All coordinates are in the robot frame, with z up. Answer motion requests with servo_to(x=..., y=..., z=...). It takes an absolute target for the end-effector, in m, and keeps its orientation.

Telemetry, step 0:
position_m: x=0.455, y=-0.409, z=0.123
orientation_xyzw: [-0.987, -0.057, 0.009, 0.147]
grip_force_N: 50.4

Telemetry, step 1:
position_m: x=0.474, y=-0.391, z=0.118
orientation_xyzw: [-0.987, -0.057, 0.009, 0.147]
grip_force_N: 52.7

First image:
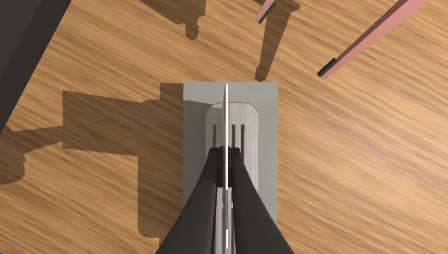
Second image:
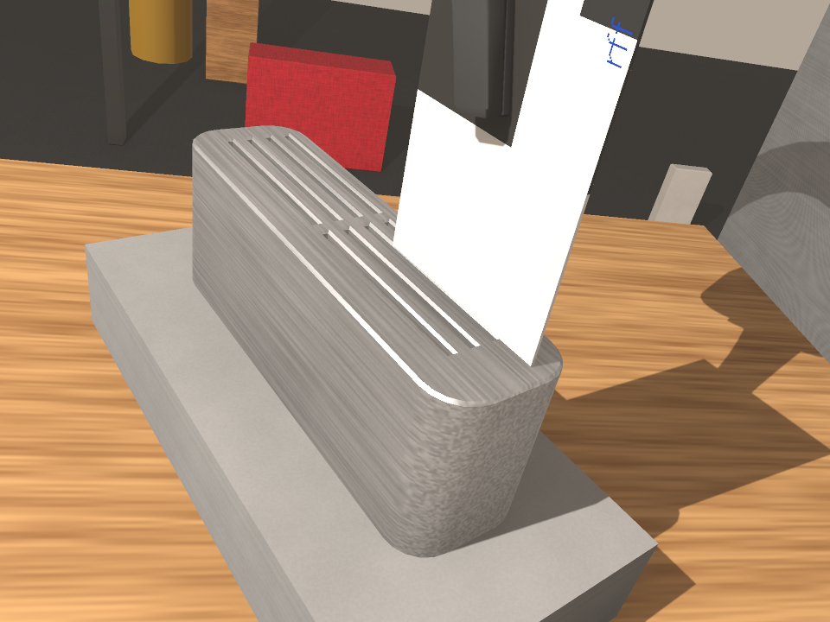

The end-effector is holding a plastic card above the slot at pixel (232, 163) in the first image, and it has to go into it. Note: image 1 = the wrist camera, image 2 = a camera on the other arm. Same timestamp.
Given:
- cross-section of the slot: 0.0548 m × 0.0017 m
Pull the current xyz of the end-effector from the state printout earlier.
x=0.474, y=-0.391, z=0.118
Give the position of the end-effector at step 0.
x=0.455, y=-0.409, z=0.123
